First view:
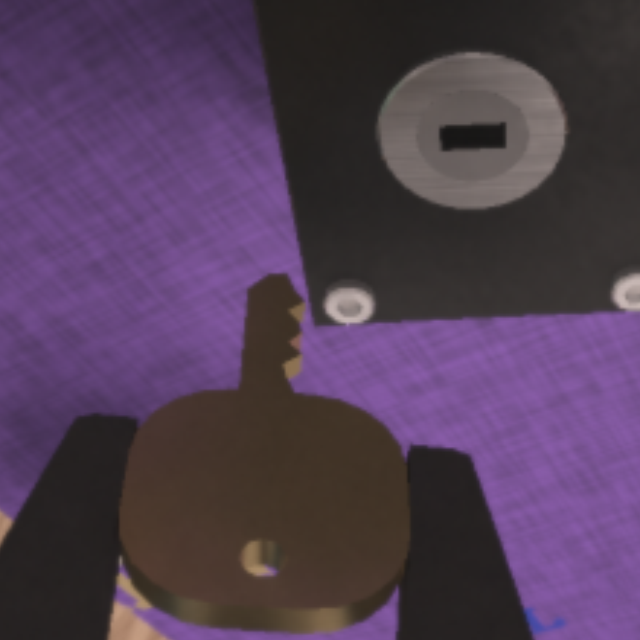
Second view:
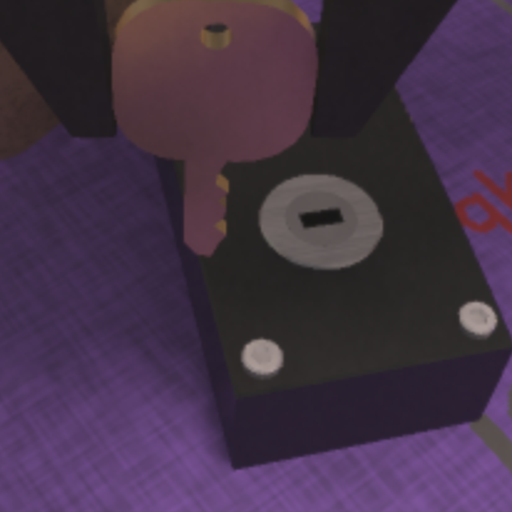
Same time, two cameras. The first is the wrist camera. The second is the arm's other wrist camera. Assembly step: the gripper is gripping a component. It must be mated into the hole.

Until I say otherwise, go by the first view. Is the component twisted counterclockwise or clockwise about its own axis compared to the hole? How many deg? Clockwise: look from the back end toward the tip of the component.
12° clockwise
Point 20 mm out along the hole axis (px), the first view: (481, 252)
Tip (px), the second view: (204, 248)

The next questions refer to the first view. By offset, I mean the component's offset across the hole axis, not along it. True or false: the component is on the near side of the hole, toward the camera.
False

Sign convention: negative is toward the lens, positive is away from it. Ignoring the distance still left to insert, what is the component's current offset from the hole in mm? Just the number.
13.6
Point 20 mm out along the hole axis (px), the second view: (332, 136)

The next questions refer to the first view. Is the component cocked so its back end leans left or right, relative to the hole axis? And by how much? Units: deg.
3° right

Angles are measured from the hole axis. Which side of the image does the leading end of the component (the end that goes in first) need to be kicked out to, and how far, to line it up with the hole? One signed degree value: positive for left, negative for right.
-3°
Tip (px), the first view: (278, 282)
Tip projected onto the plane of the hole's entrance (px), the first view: (285, 222)
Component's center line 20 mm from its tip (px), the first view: (271, 406)
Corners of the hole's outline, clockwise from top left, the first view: (438, 125), (505, 122), (506, 147), (440, 150)

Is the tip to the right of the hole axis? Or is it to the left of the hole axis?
Left

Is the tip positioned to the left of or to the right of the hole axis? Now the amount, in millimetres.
21.4 mm left
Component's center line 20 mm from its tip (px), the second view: (209, 151)
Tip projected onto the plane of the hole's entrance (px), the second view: (205, 289)

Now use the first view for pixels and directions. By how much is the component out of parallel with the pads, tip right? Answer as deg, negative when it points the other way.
-2

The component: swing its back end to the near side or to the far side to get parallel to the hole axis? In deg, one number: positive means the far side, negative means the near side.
5
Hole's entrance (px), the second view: (321, 218)
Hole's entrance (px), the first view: (472, 136)

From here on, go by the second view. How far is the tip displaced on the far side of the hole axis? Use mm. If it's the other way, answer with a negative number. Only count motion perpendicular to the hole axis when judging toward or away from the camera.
-17.2

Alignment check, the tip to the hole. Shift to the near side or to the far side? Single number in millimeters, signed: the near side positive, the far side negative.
-17.2

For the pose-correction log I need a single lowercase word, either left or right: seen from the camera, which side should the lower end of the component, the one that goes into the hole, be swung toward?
right
